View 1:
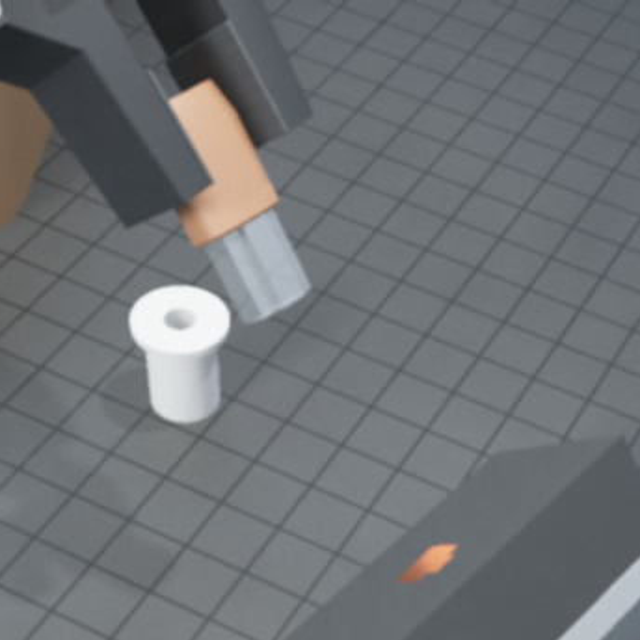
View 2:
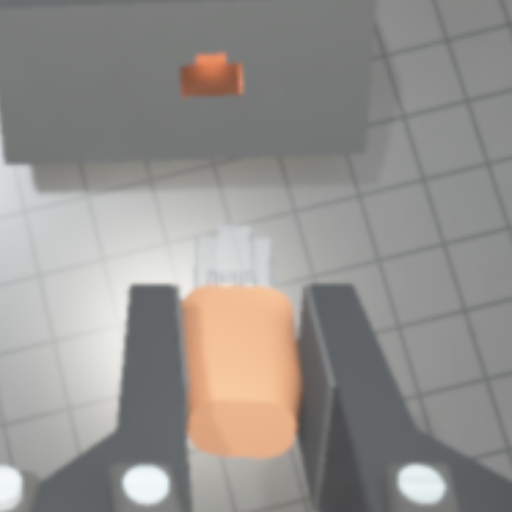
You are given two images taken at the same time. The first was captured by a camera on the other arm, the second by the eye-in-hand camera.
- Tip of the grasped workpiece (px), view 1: x=278, y=307
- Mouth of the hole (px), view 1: x=425, y=564
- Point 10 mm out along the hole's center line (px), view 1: x=401, y=519
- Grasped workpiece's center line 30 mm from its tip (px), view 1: x=194, y=140
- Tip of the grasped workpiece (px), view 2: x=232, y=252
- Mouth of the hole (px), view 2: x=211, y=80
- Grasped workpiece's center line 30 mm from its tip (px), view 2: x=239, y=389
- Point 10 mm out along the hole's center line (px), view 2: x=214, y=104
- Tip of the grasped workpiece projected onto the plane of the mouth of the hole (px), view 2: x=213, y=87
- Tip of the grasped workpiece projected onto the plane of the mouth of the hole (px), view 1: x=418, y=565

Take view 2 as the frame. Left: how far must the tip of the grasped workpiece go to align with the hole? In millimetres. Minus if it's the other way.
+0.2

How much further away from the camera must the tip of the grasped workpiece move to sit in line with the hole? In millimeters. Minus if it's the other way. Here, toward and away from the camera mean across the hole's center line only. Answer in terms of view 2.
-1.8

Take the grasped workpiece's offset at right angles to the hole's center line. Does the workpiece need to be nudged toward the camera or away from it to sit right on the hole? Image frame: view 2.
Toward it

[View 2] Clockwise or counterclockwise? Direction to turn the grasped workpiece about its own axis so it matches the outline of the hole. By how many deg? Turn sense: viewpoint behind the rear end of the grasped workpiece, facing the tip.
Counterclockwise, 3°
